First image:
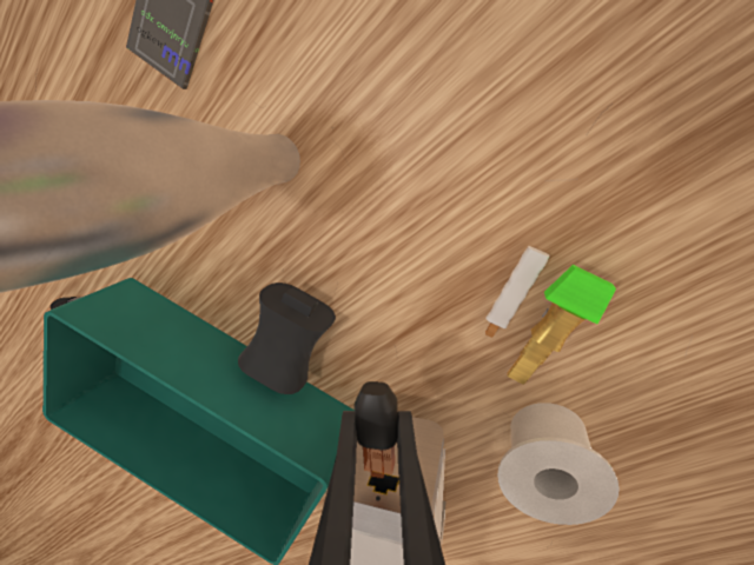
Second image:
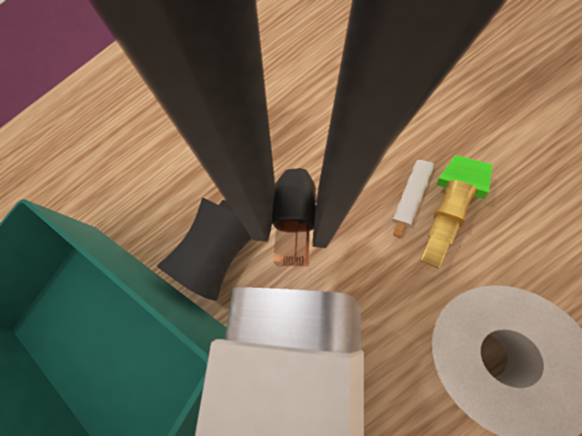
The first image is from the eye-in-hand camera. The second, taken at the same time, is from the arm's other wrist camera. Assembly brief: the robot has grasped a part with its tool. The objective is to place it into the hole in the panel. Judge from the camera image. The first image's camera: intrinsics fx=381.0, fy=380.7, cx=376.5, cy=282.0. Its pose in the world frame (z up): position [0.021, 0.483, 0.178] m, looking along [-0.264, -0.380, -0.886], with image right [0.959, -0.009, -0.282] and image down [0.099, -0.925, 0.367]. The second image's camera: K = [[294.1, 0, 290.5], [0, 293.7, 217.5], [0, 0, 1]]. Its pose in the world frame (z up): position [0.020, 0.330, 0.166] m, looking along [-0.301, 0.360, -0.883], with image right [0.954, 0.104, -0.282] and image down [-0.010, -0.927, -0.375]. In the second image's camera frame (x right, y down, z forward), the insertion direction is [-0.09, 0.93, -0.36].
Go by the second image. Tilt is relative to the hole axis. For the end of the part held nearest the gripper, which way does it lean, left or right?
left
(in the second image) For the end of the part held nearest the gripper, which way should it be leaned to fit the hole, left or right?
right
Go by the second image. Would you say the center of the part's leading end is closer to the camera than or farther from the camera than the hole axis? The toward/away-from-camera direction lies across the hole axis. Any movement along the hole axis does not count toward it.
Closer
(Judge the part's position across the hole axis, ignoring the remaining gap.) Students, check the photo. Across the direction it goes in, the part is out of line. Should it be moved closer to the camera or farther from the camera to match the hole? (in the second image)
Farther
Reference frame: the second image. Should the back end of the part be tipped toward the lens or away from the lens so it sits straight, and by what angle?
Toward the lens, 3°
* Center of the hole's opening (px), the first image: [383, 481]
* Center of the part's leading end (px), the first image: [379, 466]
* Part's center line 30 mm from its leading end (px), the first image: [376, 406]
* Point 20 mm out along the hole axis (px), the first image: [382, 445]
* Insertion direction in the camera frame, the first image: [0.02, 0.93, 0.38]
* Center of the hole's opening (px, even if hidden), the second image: [292, 294]
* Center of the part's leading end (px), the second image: [291, 264]
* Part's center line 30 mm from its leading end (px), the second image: [295, 191]
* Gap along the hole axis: 10.4 mm
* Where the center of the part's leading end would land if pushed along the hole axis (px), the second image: [288, 293]
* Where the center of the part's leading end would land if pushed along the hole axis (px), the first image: [380, 485]
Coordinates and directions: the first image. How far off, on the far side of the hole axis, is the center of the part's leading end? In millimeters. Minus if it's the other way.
-1.8
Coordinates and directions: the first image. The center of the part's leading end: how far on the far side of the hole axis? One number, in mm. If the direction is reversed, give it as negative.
-1.8
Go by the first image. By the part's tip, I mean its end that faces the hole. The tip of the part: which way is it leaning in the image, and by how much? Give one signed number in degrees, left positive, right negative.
-2°
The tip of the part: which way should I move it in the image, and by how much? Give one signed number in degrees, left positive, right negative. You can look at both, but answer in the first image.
2°
